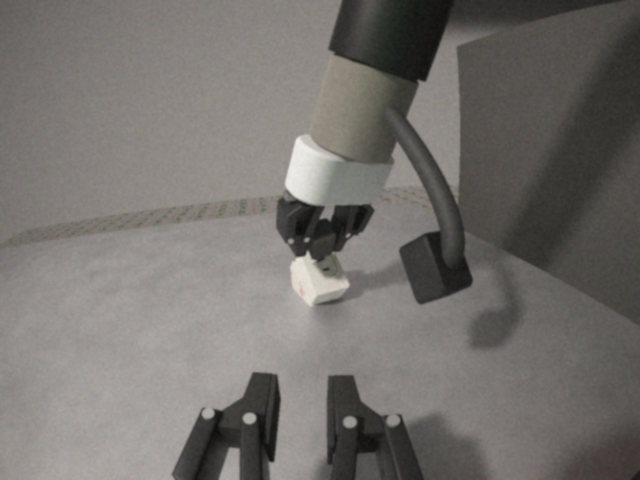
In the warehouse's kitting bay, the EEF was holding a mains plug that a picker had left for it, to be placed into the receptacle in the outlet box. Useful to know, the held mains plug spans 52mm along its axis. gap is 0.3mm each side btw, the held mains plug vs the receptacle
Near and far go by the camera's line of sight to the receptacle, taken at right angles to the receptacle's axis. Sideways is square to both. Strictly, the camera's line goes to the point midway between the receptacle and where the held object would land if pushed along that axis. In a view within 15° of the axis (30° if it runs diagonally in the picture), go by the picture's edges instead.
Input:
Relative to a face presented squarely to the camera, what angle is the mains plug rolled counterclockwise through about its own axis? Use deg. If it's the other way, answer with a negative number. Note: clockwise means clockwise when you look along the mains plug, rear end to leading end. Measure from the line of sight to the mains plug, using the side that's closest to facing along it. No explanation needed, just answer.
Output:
29

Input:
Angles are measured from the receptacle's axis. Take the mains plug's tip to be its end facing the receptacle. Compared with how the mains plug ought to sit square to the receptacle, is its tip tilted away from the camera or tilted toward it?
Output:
Away from the camera

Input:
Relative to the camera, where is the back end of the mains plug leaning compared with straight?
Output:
Toward the camera

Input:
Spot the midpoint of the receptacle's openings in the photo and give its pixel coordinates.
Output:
(324, 264)

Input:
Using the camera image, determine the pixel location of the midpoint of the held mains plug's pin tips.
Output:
(317, 256)

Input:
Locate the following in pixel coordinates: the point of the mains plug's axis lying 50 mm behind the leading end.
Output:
(321, 231)

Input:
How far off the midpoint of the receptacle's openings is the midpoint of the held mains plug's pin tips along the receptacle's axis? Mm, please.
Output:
8.2 mm

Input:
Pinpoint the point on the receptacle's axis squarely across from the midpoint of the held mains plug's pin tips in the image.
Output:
(326, 260)

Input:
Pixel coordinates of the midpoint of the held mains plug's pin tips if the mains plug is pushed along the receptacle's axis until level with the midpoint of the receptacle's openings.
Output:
(315, 260)
